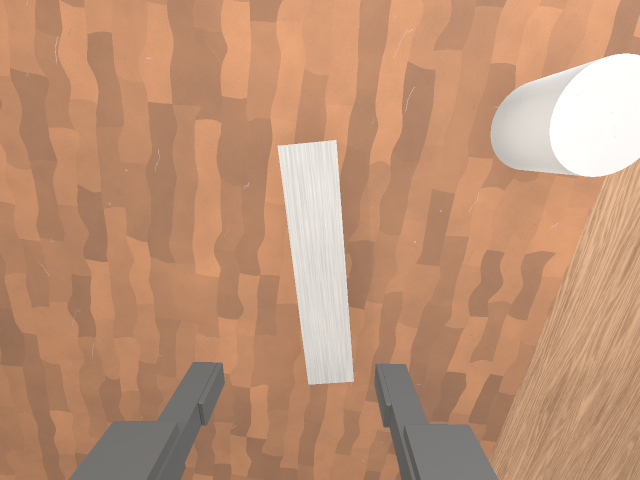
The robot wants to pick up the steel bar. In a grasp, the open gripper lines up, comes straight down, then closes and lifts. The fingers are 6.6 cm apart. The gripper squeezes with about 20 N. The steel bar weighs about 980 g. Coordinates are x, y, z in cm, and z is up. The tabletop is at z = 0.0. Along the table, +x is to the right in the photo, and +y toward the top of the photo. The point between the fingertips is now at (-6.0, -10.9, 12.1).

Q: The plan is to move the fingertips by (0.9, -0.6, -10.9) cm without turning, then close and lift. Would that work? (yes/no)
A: yes

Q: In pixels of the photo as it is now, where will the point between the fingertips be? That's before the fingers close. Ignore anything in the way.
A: (321, 279)
